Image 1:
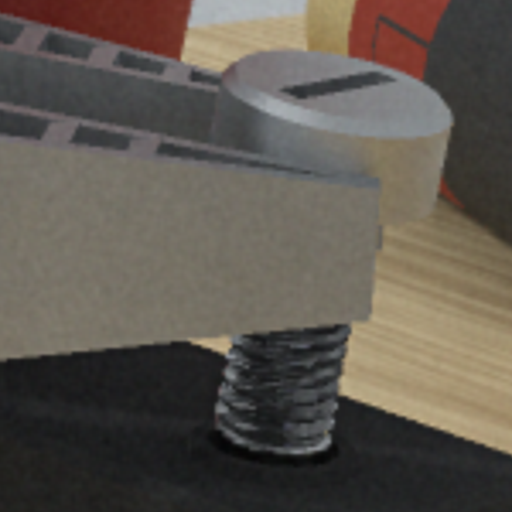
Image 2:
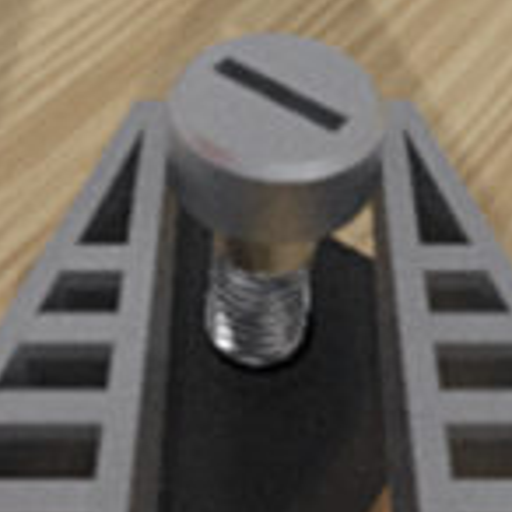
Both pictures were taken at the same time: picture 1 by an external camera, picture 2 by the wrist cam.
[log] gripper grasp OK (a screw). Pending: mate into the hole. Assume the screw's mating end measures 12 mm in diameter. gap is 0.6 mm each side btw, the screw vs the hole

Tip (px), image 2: (255, 325)
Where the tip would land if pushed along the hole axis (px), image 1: (270, 441)
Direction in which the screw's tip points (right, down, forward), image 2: [-0.07, 0.82, 0.57]
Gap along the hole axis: 1 mm
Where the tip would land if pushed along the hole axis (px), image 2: (255, 329)
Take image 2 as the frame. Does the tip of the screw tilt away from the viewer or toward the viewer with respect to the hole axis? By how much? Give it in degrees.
Toward, 5°
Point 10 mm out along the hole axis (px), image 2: (261, 277)
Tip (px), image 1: (270, 434)
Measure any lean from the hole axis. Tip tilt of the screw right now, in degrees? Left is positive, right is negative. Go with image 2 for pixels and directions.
+4°
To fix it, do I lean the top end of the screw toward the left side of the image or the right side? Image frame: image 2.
Left side
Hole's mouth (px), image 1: (273, 444)
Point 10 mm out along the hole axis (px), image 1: (283, 348)
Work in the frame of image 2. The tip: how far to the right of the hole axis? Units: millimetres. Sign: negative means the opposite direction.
-1
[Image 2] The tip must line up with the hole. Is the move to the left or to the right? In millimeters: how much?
Right, 1 mm
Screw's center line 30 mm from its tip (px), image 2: (273, 145)
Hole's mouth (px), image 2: (261, 326)
